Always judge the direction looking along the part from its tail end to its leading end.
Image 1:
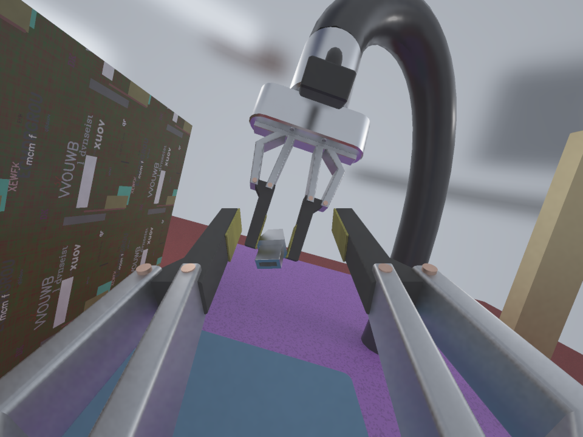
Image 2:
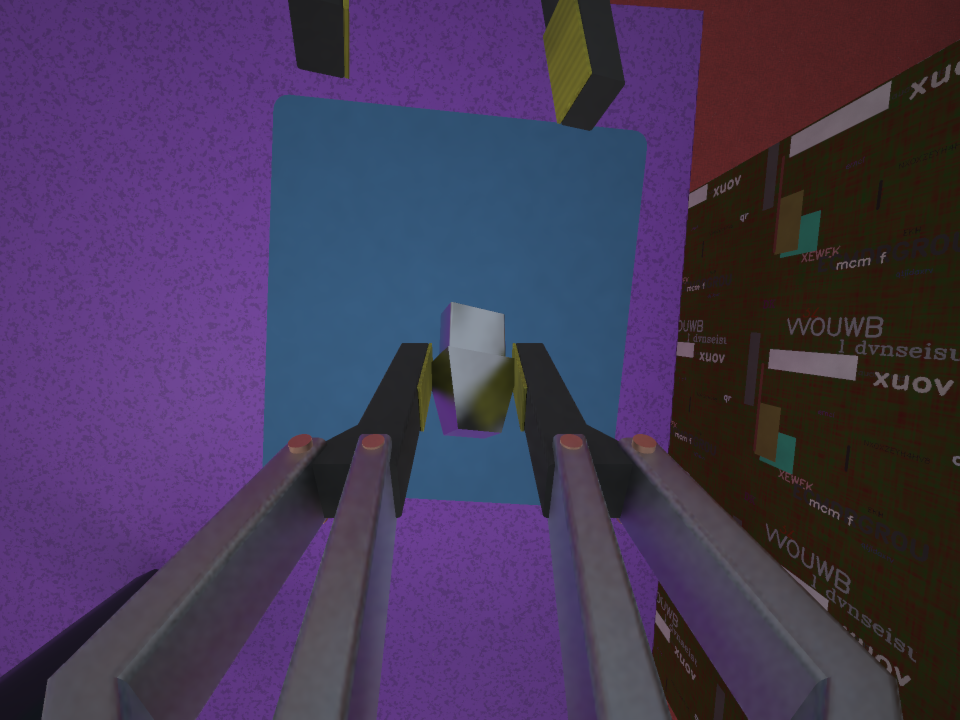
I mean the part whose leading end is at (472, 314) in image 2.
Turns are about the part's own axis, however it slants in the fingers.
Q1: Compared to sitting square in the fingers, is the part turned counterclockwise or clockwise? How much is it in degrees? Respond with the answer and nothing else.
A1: 25° clockwise
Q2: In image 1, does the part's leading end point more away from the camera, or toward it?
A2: Toward
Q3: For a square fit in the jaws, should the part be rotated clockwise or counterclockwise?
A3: Counterclockwise
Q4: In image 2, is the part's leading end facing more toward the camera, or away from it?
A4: Away
